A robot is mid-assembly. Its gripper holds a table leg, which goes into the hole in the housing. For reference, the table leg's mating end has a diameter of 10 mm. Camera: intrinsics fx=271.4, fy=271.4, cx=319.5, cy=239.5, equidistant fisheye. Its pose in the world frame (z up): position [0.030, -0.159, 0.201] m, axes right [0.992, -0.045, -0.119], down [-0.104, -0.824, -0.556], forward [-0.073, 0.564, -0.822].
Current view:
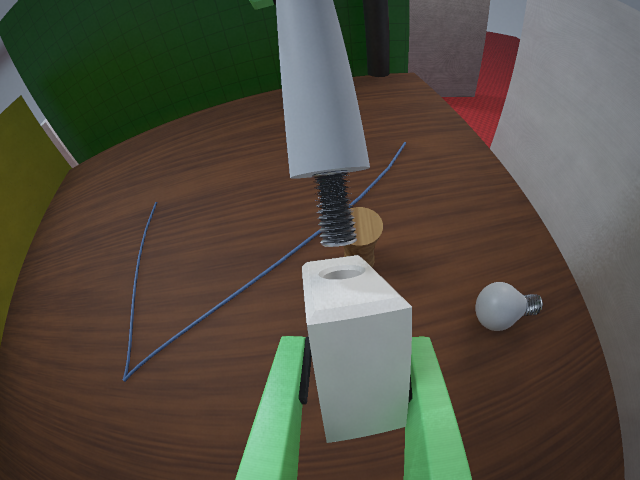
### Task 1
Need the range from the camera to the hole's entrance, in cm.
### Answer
7.7 cm
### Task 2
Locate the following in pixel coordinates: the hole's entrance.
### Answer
(342, 271)
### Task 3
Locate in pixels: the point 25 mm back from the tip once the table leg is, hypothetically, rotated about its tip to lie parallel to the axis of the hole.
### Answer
(328, 149)
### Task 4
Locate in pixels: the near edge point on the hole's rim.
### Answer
(342, 277)
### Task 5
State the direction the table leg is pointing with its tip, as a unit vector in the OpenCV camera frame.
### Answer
[0.13, 0.98, 0.17]
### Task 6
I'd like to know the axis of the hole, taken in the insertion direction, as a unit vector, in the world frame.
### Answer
[0.00, -0.71, -0.70]
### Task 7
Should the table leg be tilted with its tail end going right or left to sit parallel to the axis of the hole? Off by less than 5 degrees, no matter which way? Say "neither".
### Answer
neither
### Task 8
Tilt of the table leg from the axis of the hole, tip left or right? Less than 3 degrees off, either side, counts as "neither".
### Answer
neither
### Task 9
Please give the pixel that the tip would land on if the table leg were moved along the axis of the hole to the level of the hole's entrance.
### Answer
(342, 274)
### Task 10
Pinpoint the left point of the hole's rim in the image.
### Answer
(322, 273)
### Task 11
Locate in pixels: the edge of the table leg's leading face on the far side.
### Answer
(338, 239)
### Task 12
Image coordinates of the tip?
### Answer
(339, 242)
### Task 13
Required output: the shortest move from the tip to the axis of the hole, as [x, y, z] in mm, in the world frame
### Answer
[0.0, 1.7, -1.7]
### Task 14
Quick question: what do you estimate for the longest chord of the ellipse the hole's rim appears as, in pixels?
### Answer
39
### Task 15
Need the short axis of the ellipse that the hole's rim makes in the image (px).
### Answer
11
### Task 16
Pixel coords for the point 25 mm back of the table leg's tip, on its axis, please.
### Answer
(326, 149)
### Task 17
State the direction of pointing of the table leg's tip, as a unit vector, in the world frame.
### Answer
[0.02, -0.71, -0.70]
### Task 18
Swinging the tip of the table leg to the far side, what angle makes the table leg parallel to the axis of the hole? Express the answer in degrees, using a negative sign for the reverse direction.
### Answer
0
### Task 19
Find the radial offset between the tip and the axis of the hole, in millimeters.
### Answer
2.4
